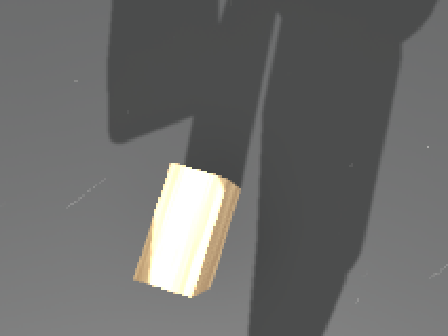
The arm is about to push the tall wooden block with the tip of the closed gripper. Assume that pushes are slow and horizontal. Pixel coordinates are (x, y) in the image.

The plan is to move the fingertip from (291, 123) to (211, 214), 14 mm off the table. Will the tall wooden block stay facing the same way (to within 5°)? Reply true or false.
true
